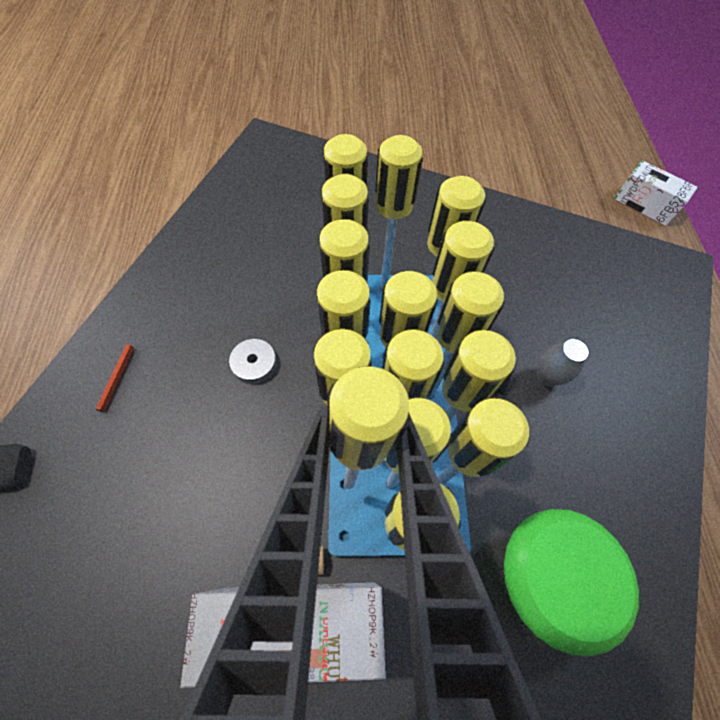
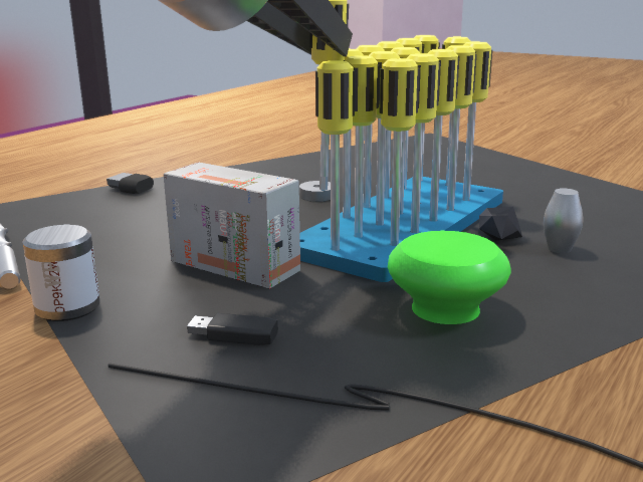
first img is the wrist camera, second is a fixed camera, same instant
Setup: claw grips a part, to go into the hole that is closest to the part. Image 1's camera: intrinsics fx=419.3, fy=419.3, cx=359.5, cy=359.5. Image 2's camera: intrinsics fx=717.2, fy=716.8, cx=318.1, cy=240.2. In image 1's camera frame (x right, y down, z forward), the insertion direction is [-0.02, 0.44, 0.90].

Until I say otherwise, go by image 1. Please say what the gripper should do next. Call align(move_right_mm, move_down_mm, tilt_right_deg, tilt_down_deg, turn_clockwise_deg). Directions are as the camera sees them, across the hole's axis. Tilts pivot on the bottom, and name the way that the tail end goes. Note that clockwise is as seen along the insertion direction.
align(-2.9, -5.3, -3, 0, -1)
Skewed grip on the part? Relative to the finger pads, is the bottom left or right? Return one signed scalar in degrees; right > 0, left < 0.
-4
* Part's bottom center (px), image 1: [349, 484]
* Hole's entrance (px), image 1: [344, 484]
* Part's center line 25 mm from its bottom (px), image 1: [351, 475]
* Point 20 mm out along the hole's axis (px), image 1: [344, 477]
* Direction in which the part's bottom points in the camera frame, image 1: [-0.07, 0.44, 0.89]
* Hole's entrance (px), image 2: [324, 228]
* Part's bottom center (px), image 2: [323, 189]
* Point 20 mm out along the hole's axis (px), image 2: [324, 201]
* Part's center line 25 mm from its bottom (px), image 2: [324, 154]
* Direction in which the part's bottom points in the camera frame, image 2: [-0.03, 0.92, 0.38]
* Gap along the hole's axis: 30.2 mm
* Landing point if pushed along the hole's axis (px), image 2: [323, 231]
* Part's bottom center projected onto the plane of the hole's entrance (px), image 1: [349, 493]
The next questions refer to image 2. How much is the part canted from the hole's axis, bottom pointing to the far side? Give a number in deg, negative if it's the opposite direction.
1
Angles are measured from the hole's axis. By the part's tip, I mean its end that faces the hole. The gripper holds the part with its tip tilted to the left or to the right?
The tip is tilted to the left.
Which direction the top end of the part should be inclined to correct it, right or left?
It should be inclined to the left.
